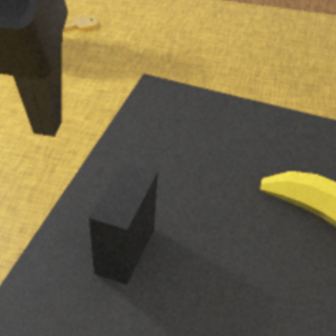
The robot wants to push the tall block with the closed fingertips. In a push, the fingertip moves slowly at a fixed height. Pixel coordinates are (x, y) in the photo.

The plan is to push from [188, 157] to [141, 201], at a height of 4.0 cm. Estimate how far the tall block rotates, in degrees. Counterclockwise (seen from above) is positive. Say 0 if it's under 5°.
0
